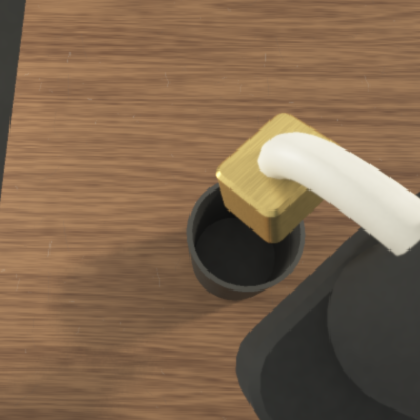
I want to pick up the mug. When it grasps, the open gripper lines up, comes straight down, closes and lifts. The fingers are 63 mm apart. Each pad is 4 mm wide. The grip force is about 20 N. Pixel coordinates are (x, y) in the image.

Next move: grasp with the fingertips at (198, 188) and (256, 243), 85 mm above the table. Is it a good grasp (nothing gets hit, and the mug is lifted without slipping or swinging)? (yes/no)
yes
